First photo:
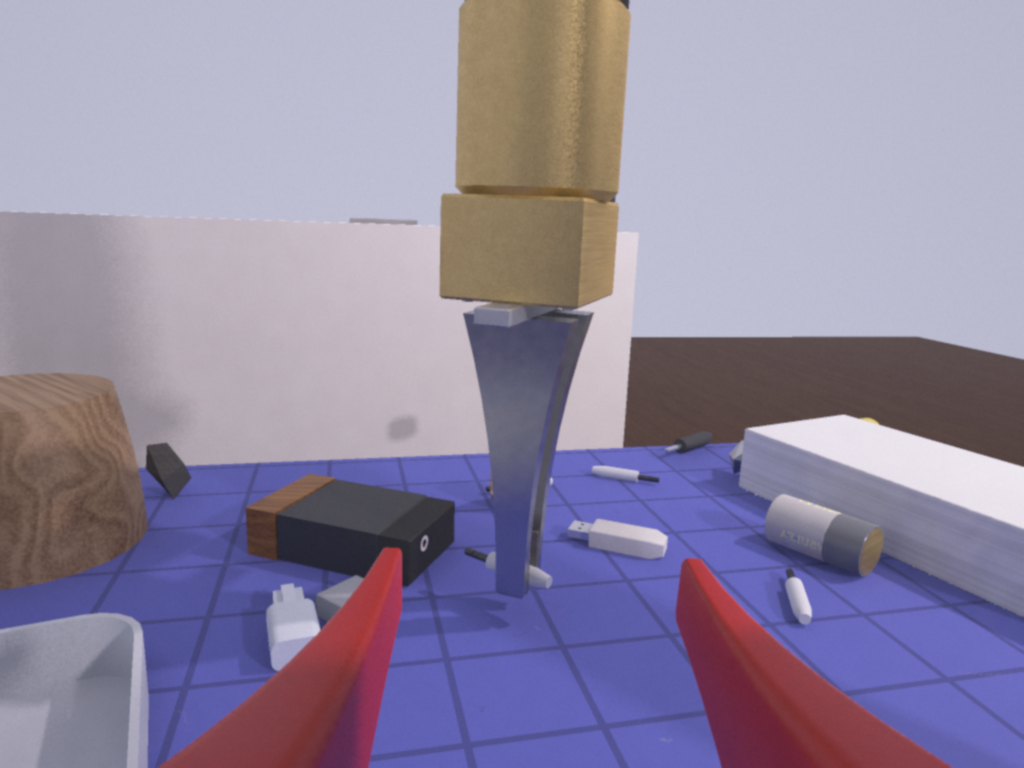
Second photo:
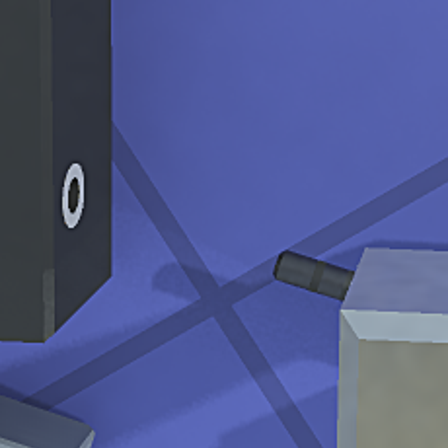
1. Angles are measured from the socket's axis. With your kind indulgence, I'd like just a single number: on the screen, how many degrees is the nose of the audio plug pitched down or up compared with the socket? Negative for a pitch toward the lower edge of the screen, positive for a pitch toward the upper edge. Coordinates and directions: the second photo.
+15°
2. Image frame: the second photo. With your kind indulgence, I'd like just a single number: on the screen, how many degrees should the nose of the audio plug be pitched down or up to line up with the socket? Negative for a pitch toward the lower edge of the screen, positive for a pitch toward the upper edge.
-15°
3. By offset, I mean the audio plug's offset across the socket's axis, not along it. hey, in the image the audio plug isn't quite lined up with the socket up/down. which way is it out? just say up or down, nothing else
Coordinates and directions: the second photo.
down
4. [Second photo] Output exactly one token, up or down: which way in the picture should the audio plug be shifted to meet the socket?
up
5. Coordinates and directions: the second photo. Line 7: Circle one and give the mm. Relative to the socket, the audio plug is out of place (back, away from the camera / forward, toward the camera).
Forward, toward the camera, 1.7 mm
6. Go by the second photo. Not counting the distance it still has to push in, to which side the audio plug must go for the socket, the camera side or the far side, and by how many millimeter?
To the far side, 1.7 mm.
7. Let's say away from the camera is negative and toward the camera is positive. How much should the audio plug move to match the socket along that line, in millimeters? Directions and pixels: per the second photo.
-1.7 mm
